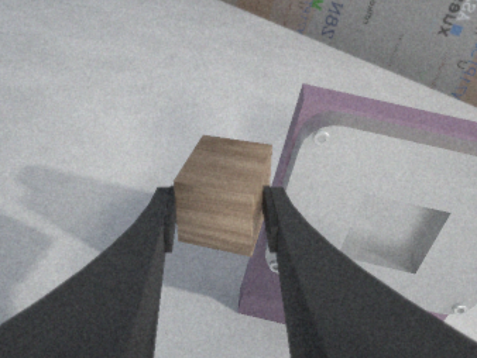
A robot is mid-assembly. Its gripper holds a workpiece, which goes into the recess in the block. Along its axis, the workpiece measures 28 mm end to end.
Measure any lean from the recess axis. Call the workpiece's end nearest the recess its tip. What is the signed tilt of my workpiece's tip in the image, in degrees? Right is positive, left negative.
9.9°
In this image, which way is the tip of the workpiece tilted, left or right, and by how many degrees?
Right, 9.9 degrees
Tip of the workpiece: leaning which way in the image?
Right
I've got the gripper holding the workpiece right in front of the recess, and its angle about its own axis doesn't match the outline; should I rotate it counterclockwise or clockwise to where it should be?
Rotate it 10.6° clockwise.
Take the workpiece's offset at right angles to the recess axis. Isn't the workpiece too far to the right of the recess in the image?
No
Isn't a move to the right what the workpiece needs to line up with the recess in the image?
Yes
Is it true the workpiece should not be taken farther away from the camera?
No
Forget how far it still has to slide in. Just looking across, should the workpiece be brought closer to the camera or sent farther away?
farther away
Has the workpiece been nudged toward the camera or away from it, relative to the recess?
Toward it
